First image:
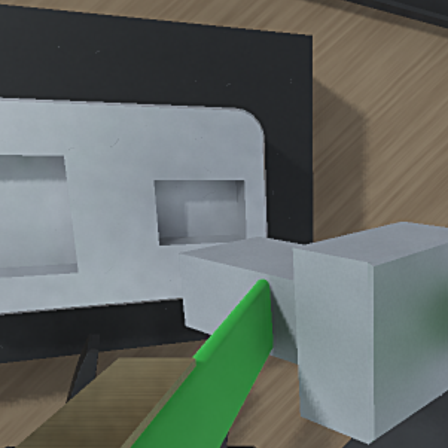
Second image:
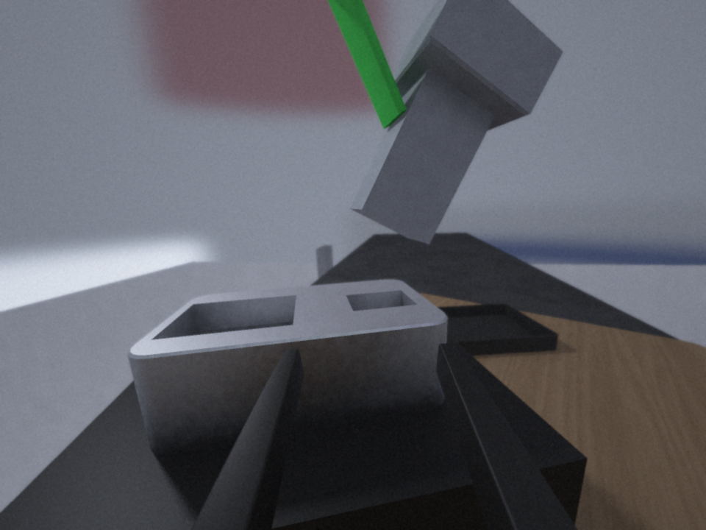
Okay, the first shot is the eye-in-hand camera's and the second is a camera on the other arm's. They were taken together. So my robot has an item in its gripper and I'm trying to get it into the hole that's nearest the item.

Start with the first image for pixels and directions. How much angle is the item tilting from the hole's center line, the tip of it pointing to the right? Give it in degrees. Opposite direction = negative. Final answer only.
-28
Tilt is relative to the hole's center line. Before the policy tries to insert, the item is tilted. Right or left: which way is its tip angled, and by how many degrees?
Left, 28 degrees
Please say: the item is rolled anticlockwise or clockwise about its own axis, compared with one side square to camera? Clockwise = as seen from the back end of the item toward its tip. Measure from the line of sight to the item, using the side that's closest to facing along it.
Anticlockwise
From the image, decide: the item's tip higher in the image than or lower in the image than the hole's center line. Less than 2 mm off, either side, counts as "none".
Lower
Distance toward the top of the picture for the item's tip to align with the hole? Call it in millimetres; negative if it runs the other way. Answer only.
+17.0
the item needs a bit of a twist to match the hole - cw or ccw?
cw
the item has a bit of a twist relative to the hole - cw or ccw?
ccw
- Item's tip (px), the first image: [223, 279]
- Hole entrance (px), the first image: [202, 212]
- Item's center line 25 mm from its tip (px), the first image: [274, 292]
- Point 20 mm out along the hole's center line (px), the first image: [211, 220]
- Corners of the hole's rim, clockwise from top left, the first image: [153, 180], [244, 179], [246, 241], [159, 245]
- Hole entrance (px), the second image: [379, 299]
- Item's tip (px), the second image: [387, 225]
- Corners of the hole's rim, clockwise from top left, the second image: [345, 295], [400, 290], [417, 304], [353, 311]
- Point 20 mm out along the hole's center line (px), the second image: [378, 264]
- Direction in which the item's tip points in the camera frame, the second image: [-0.43, 0.90, 0.11]
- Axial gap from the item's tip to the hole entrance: 41.8 mm
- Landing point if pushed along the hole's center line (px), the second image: [388, 311]
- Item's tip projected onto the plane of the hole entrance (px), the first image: [204, 254]
